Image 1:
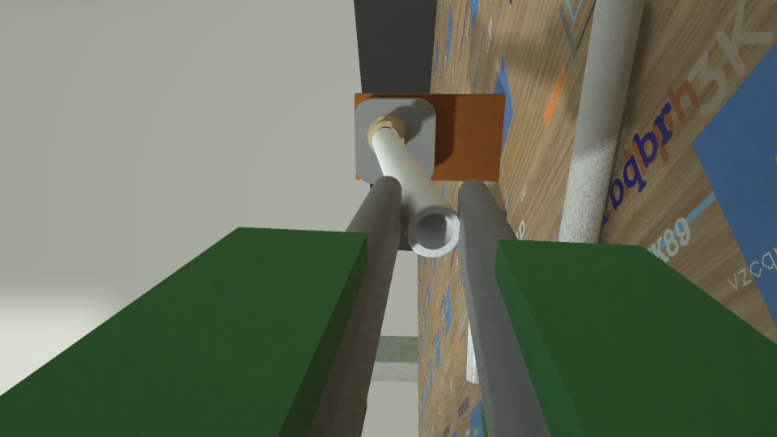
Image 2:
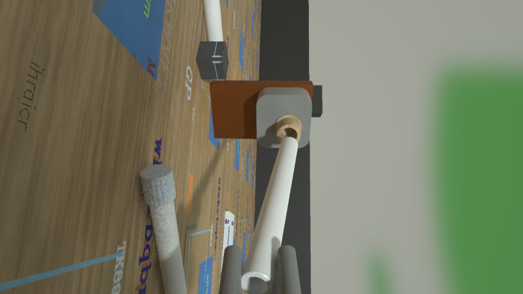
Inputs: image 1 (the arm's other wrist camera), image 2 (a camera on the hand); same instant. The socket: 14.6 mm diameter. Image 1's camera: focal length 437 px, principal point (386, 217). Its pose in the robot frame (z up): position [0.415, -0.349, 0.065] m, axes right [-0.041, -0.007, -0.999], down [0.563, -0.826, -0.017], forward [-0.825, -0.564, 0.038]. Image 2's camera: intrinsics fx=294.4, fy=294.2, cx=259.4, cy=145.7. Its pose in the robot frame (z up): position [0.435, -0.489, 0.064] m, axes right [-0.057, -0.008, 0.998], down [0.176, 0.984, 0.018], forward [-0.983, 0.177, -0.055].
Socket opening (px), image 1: (386, 139)
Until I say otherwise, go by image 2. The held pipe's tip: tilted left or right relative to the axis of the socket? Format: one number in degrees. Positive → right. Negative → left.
+7
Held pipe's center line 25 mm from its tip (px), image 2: (286, 158)
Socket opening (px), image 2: (288, 135)
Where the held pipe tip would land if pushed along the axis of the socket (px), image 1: (386, 137)
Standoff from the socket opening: 15.4 mm
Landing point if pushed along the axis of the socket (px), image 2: (288, 136)
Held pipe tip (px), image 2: (289, 144)
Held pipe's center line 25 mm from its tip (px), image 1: (389, 149)
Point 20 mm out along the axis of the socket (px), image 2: (289, 146)
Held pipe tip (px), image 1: (385, 141)
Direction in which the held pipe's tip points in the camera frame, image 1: [-0.09, -0.33, 0.94]
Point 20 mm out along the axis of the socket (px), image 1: (384, 144)
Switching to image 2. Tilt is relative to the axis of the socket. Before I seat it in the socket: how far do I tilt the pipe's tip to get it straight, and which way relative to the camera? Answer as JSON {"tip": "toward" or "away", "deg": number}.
{"tip": "toward", "deg": 3}
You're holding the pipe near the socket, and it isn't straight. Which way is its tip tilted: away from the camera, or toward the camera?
away
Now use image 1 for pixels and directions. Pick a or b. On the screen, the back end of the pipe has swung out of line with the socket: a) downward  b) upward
a
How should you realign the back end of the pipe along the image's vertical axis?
Tilt it up
